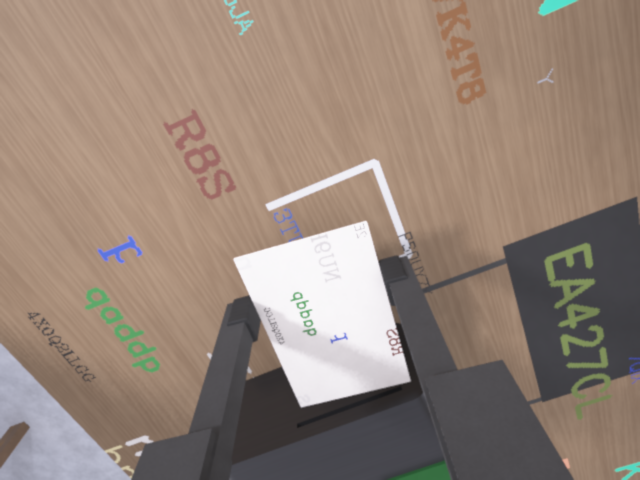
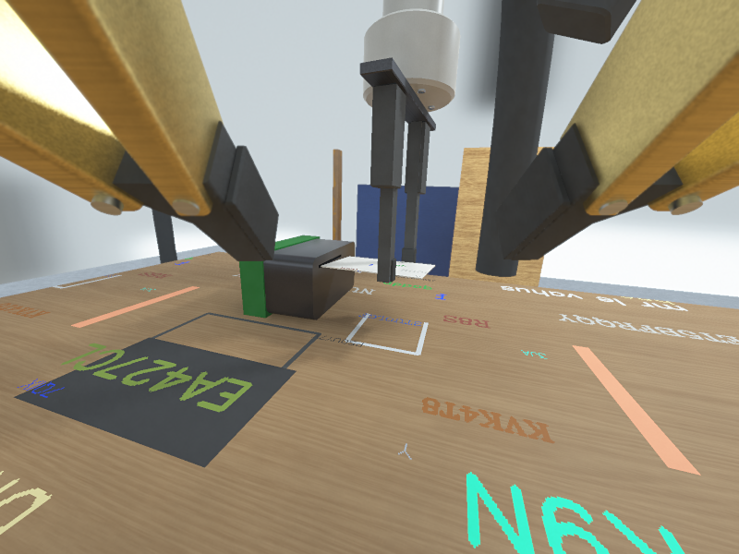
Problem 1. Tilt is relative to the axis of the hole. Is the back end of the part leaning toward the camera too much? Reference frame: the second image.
Yes
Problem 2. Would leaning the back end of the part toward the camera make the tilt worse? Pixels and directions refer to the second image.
Yes
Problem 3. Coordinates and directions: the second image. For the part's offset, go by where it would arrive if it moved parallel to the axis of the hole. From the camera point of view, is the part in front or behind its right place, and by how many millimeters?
In front, 6.9 mm
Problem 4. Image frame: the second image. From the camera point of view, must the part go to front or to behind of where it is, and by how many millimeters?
To behind, 6.9 mm
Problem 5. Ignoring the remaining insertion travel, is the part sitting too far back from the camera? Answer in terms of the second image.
No.
